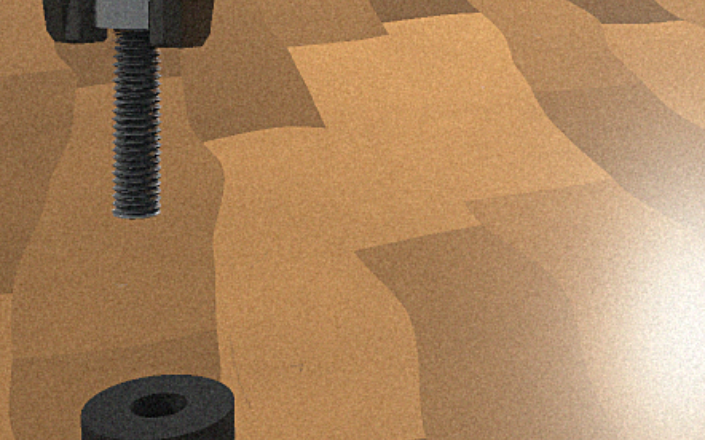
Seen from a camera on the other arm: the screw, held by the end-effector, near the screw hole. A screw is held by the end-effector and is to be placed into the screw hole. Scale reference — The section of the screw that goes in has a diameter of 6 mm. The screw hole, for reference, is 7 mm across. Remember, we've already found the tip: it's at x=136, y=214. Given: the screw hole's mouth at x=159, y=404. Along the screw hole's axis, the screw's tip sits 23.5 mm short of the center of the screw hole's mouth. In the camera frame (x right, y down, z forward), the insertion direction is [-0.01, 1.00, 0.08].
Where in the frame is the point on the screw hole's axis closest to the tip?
x=156, y=219
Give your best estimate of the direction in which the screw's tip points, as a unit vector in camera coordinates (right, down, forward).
[-0.02, 1.00, 0.06]
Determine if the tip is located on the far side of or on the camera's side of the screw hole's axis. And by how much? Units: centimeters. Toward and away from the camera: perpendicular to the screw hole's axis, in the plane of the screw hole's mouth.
0.30 cm to the far side
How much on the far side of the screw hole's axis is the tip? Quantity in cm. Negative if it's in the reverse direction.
0.30
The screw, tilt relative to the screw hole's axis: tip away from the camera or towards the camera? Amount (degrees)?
1° towards
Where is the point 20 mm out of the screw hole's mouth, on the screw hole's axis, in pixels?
x=157, y=247
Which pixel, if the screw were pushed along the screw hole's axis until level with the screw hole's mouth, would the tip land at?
x=139, y=396
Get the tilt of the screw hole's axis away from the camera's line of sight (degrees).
66
